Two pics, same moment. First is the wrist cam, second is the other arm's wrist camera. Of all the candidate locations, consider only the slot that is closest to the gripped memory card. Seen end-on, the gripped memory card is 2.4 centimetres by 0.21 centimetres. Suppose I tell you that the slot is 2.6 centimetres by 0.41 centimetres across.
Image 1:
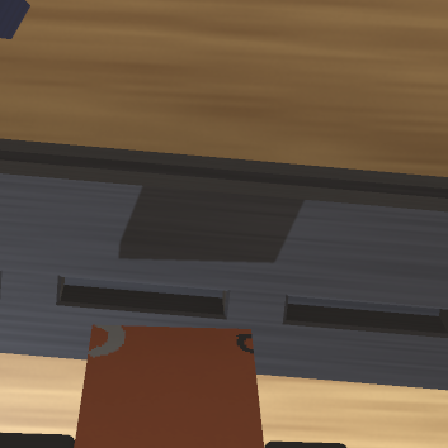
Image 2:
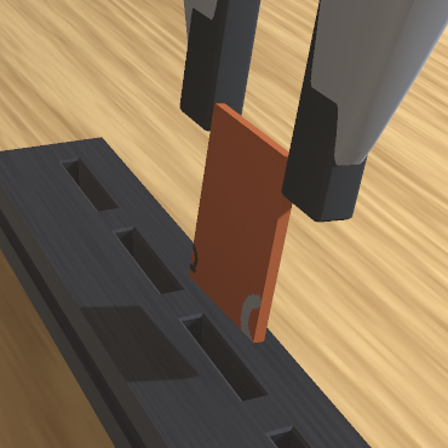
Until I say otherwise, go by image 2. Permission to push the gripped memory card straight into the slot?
No. Swing the gripped memory card's back end 6° to the left and 4° toward the viewer, pivoting on its leading end. Turn it 3° clockwise, as seen from its back end. Move the gripped memory card 5 mm toward the viewer. Then slide it straight in.
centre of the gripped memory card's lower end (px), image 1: [171, 332]
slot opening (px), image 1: [142, 297]
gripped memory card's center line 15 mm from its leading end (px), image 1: [170, 391]
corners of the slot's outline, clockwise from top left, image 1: [61, 278], [226, 292], [224, 316], [59, 302]
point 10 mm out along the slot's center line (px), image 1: [140, 324]
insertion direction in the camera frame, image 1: [0.00, -0.20, 0.98]
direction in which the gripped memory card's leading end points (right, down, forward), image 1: [0.01, -0.33, 0.94]
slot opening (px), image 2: [221, 354]
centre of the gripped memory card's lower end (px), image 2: [224, 308]
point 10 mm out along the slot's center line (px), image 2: [223, 306]
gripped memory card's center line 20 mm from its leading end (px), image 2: [243, 201]
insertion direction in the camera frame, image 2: [-0.05, 0.77, 0.64]
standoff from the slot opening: 6 mm
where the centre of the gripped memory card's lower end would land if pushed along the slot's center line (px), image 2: [223, 337]
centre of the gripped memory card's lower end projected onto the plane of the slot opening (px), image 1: [171, 315]
